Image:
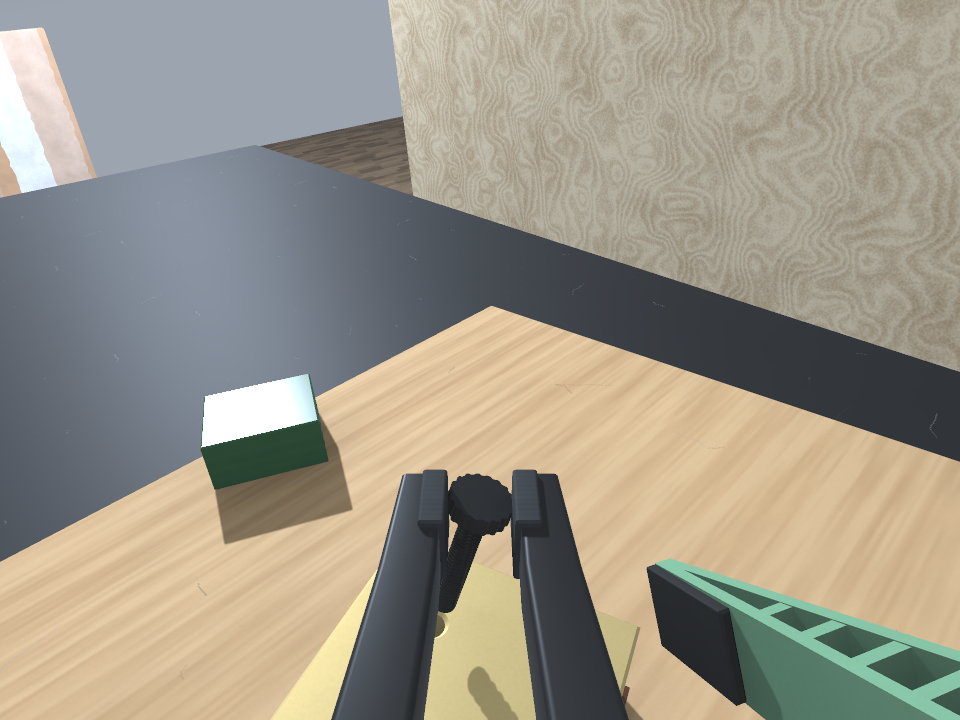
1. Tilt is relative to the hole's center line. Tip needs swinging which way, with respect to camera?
Away from the camera.
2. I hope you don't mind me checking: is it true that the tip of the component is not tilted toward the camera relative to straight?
No
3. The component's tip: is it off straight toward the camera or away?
Toward, by 2°.
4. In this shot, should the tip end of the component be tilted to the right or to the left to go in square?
It should be tilted to the right.
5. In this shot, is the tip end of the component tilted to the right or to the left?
It's tilted to the left.
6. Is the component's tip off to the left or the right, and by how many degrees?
The left, 11°
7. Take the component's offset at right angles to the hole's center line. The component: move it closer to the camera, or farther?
Closer
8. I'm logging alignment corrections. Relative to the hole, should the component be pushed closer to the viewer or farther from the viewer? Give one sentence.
It should be pushed closer to the viewer.
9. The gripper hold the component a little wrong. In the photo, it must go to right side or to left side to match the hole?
Left side
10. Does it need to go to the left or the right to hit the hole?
left
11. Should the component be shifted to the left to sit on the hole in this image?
Yes
